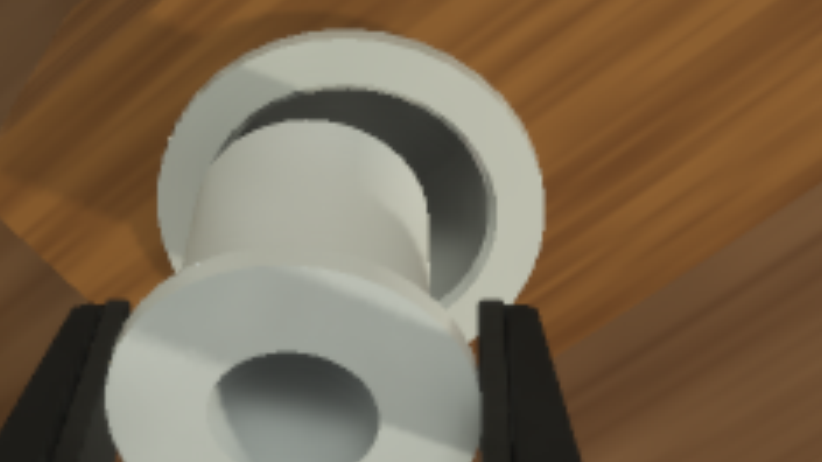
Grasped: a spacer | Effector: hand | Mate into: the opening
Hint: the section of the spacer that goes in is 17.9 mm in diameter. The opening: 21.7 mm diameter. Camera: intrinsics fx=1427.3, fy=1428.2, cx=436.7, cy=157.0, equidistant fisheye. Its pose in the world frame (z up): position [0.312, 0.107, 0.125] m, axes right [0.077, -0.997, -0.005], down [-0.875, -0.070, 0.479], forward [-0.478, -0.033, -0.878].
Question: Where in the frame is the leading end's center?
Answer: (311, 221)
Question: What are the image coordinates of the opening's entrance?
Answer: (349, 217)
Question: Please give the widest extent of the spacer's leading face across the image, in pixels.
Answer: 232 px
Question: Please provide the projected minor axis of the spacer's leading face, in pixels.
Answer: 193 px
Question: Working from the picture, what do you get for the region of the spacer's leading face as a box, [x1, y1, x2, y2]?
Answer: [196, 120, 427, 314]
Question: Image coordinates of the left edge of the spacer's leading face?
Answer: (195, 207)
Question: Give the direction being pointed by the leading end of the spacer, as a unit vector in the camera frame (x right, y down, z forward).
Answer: [-0.02, -0.52, 0.86]
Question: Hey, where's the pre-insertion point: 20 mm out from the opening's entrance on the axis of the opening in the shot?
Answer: (332, 373)
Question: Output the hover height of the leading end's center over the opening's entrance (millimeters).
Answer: 2 mm
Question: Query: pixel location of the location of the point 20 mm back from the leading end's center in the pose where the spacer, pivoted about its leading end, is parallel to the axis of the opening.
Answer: (286, 381)
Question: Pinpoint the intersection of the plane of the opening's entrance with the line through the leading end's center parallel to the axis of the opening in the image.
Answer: (313, 207)
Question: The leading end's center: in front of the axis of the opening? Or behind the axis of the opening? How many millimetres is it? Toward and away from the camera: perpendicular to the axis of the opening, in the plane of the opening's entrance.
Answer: 0 mm
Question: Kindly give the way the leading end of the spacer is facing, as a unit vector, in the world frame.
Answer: [0.04, 0.03, -1.00]
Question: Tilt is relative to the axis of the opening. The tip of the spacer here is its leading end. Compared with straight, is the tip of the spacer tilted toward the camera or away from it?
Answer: The tip is tilted 2° toward the camera.
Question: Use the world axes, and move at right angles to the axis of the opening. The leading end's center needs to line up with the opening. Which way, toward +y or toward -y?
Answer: -y
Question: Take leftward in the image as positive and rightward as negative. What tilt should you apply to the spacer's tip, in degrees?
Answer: -2°
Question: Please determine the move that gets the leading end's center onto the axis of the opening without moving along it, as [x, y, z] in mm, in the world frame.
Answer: [-0.7, -2.8, 0.0]
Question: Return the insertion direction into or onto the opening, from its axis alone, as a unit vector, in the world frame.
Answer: [0.00, 0.00, -1.00]
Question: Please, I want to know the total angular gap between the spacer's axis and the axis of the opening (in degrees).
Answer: 3 degrees
